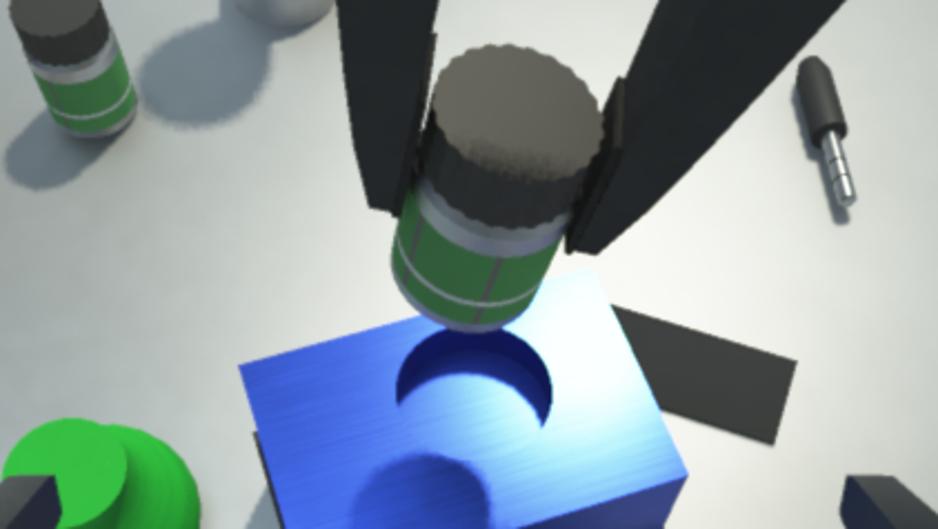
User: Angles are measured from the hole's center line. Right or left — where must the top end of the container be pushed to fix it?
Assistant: It must be pushed to the left.

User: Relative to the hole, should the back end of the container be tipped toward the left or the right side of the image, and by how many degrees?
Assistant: Toward the left side, 11 degrees

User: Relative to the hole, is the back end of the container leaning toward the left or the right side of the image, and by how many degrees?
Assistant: Toward the right side, 11 degrees

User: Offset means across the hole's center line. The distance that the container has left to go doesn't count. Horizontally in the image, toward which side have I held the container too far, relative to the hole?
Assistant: The left.

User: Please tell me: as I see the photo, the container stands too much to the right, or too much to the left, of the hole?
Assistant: Too much to the left

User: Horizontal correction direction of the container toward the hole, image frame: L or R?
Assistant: R
